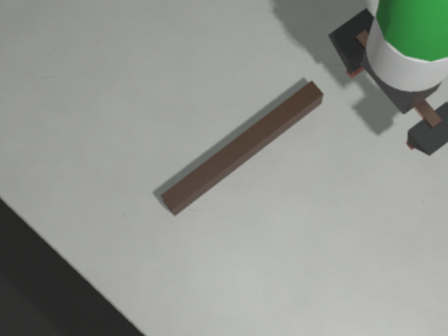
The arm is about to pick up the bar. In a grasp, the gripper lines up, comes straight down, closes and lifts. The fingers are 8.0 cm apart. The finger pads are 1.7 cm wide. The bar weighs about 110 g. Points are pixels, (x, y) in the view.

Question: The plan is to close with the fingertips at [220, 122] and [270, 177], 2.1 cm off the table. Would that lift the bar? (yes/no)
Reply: yes
